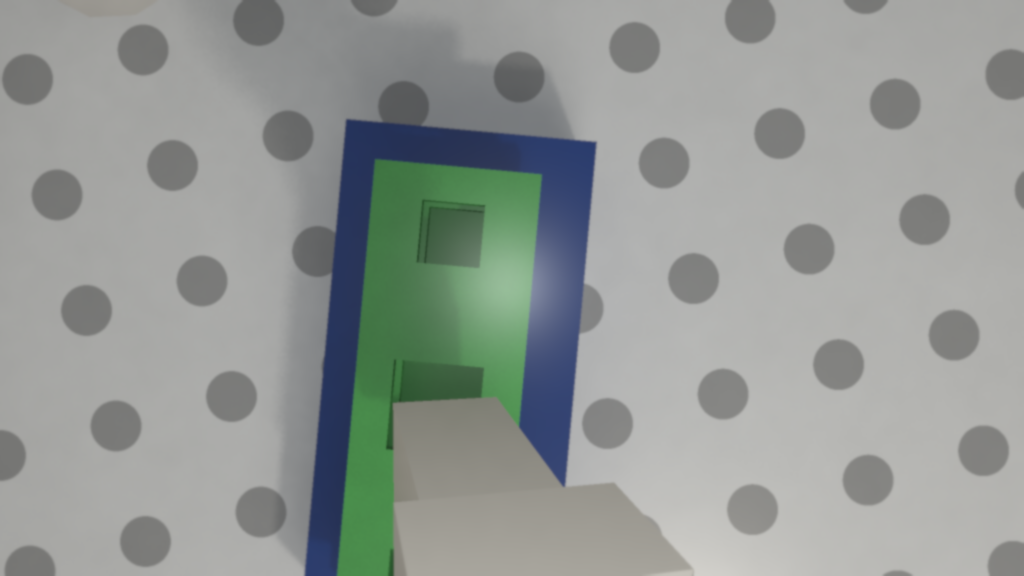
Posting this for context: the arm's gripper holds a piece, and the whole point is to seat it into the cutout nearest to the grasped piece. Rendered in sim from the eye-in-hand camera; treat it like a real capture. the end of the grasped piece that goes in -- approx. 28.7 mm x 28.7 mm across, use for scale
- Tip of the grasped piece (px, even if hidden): (444, 447)
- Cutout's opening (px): (435, 408)
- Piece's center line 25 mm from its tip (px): (460, 485)
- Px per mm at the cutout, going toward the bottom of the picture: 3.1
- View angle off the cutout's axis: 11°
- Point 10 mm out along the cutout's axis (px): (431, 414)
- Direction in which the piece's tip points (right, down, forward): [-0.24, -0.15, 0.96]

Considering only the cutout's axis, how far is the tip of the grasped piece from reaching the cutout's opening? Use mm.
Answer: Hard to tell from nearly end-on: probably 14 to 38 mm. A look from the side would help.
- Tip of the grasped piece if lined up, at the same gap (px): (424, 425)
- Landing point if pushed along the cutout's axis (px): (453, 427)

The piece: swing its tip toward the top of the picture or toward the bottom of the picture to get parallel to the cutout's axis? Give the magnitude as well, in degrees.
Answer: Down, 9°

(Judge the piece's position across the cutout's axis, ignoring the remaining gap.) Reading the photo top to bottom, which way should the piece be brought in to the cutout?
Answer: Toward the top

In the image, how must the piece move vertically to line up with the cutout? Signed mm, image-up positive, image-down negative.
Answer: +6.3 mm

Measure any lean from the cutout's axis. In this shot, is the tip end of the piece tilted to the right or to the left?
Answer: It's tilted to the left.

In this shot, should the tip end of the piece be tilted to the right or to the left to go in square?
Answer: It should be tilted to the right.

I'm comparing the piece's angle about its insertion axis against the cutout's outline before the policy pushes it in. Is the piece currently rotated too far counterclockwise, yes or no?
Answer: Yes.

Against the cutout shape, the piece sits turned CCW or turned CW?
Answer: CCW
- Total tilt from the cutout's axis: 17°
